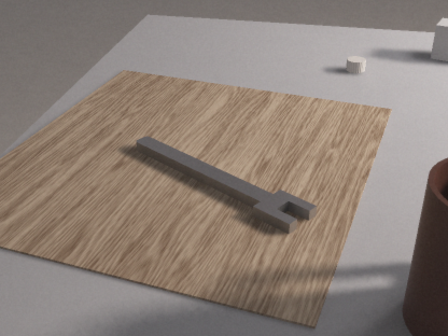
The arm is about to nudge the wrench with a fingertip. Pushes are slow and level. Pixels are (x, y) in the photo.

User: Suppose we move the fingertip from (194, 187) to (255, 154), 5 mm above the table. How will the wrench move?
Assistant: It slides, and turns clockwise by about 40° (seen from above).
